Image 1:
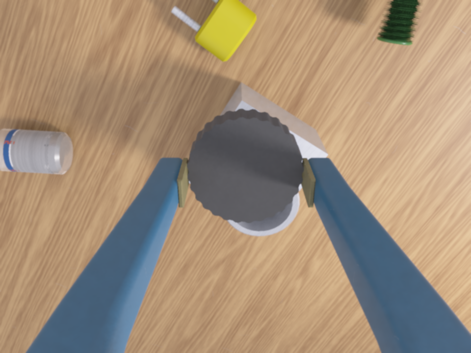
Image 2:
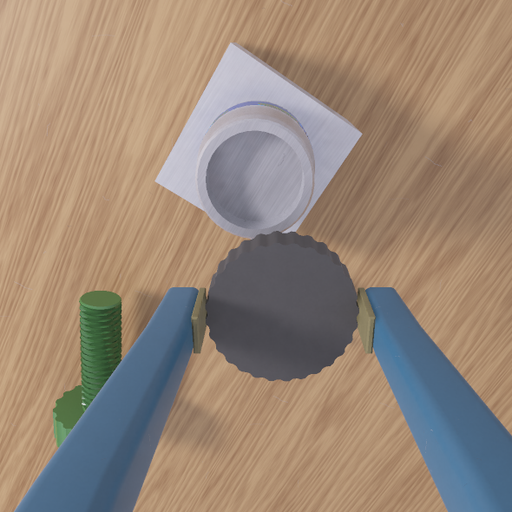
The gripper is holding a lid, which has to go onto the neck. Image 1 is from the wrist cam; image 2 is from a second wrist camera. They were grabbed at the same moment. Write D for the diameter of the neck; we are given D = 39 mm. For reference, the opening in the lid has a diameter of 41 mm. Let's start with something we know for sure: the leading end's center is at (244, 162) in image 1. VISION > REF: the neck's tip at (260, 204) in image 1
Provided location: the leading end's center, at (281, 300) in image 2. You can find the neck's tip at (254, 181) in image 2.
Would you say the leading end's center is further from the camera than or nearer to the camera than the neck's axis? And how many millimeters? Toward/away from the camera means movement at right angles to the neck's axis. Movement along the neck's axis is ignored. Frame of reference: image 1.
Nearer, 32.9 mm

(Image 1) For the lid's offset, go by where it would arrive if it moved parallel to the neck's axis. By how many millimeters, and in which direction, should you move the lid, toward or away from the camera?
32.9 mm away from the camera

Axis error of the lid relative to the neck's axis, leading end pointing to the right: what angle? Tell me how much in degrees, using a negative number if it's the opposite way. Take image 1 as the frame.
0

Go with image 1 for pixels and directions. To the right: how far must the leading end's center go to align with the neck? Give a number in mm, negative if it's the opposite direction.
5.6

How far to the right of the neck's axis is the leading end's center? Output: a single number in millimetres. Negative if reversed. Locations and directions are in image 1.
-5.6
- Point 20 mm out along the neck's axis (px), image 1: (262, 225)
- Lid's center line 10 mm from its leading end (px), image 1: (245, 172)
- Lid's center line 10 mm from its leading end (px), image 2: (282, 314)
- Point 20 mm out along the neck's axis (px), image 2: (253, 197)
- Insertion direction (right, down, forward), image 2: [-0.01, -0.43, 0.90]
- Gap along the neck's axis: 22.0 mm
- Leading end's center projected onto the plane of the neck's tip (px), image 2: (279, 274)
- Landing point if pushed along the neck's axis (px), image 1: (244, 142)
